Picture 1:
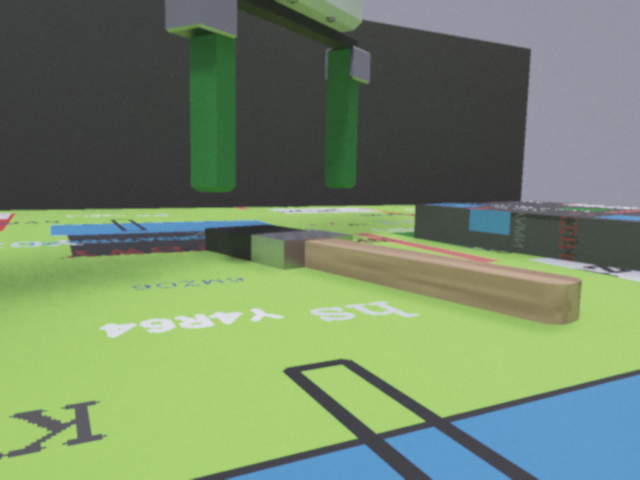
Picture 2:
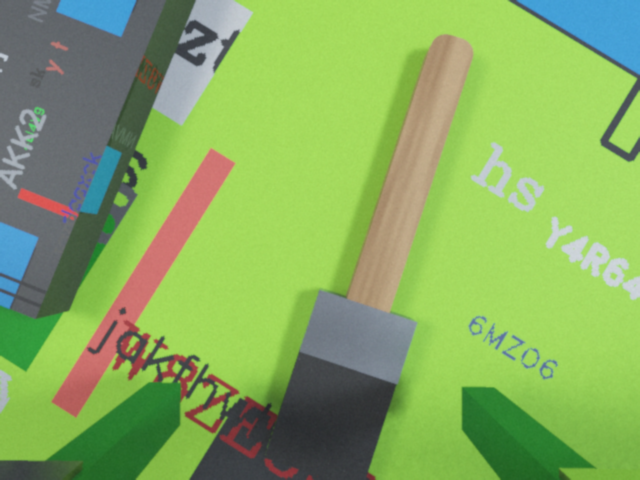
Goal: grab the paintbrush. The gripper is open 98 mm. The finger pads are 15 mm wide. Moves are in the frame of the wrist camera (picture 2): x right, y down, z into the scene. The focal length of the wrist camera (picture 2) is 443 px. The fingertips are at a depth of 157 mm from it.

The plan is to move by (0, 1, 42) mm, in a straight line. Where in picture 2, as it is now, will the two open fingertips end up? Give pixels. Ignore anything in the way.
(211, 370) and (430, 373)

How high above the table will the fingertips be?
-8 mm

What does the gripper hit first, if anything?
The table
